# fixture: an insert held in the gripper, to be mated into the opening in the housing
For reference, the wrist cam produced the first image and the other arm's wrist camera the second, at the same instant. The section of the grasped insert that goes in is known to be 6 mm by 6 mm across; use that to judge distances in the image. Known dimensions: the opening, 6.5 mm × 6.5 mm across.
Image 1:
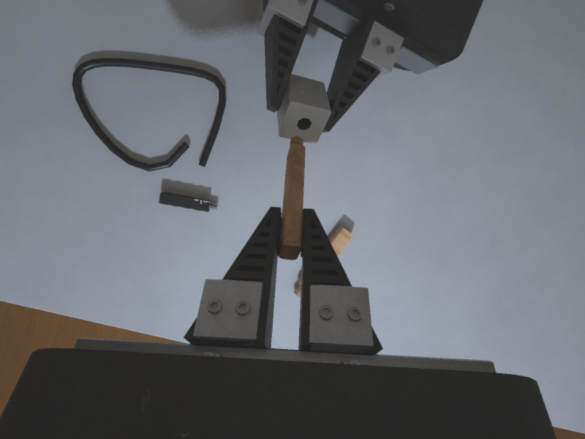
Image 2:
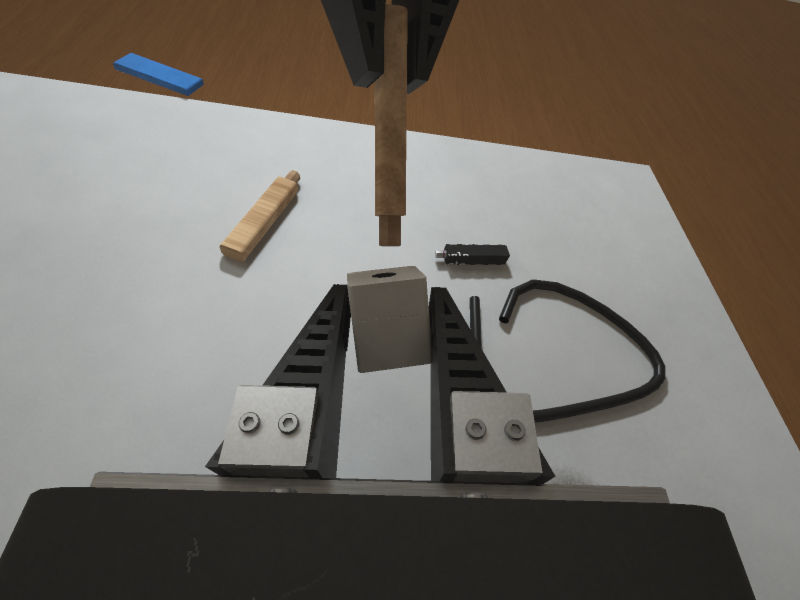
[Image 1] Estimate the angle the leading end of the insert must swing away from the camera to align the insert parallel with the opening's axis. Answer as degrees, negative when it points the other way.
1

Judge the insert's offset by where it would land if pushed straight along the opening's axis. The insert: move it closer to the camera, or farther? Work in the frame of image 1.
Closer
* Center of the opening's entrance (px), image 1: (304, 124)
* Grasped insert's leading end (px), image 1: (296, 140)
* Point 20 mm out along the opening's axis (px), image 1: (308, 152)
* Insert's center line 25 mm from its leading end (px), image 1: (294, 180)
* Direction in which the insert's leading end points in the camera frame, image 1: [0.05, -0.83, 0.55]
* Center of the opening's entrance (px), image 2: (384, 275)
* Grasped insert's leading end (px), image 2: (389, 246)
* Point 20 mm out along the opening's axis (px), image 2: (376, 202)
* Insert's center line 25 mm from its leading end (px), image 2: (390, 155)
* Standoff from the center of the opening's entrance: 7.3 mm
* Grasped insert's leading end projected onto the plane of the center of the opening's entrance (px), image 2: (392, 271)
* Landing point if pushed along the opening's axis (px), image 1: (295, 131)
